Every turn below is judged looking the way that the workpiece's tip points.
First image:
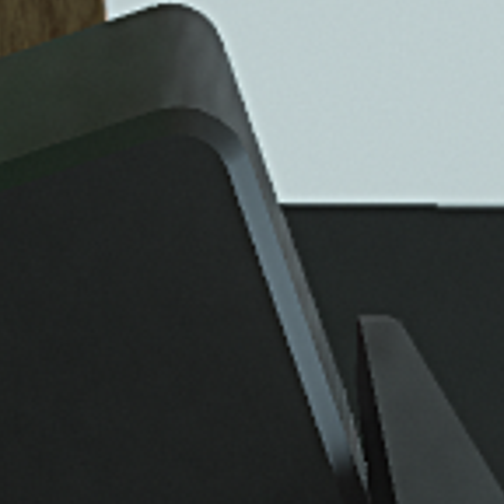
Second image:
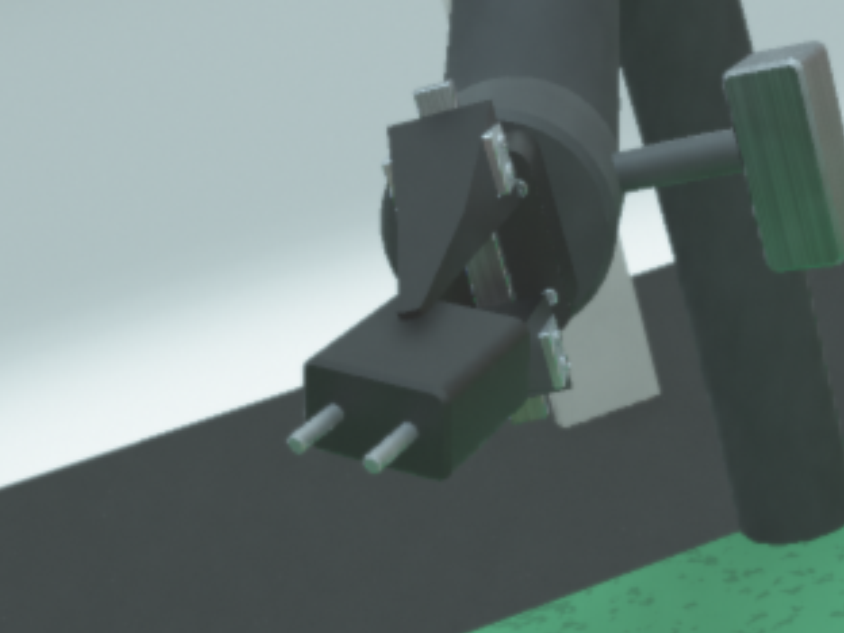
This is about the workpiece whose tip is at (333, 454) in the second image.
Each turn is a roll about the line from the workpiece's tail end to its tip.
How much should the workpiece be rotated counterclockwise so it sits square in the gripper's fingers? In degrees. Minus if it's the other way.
-19
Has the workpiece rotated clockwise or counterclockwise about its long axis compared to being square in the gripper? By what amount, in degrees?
Counterclockwise, 19 degrees
